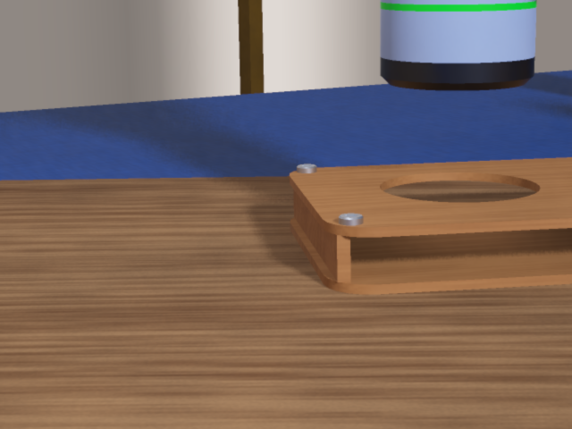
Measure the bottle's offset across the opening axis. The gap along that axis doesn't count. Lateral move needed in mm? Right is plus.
1.0 mm
